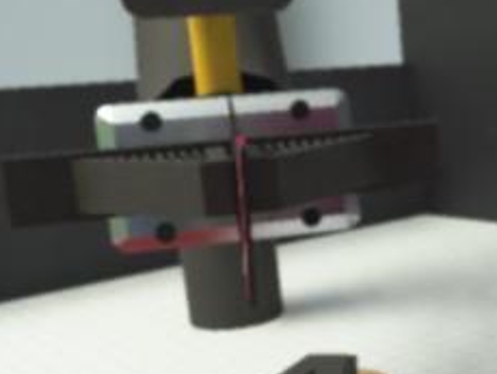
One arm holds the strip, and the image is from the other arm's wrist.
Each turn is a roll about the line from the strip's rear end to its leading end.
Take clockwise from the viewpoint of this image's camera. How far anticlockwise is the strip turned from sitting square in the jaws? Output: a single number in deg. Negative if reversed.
-3

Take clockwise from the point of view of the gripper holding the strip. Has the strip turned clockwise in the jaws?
no

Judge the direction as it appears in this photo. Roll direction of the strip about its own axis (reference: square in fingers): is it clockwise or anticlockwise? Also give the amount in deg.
clockwise, 3°

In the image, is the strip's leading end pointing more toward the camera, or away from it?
toward

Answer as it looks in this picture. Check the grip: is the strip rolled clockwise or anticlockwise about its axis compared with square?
clockwise
